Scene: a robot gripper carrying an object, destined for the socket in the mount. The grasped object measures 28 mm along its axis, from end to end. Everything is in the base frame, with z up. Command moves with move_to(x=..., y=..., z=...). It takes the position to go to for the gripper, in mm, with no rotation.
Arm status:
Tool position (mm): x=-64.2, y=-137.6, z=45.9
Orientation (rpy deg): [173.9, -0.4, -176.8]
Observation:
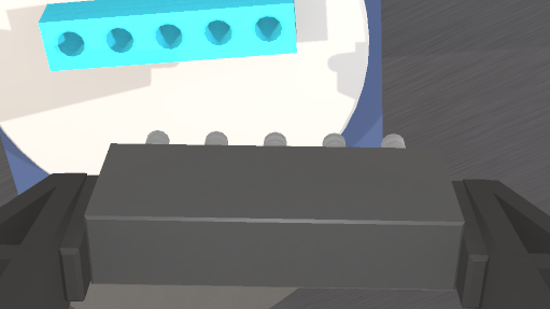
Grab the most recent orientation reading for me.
[173.9, -0.4, -176.8]

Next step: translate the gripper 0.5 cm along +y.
move_to(x=-64.2, y=-132.6, z=45.9)

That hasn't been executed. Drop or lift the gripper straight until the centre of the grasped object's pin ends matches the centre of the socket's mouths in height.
move_to(x=-64.2, y=-137.6, z=17.8)
